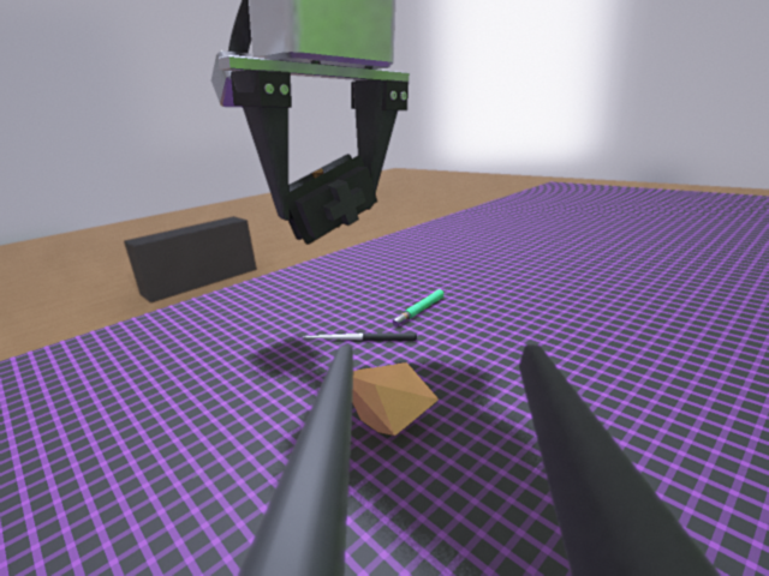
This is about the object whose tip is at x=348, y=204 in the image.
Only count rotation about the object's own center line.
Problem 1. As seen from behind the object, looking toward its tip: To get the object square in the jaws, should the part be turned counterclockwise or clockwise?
Counterclockwise
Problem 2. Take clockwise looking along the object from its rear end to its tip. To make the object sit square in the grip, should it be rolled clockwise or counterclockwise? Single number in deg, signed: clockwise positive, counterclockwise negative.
-21
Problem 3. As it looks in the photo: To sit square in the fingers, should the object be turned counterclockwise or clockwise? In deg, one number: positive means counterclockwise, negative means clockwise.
-21
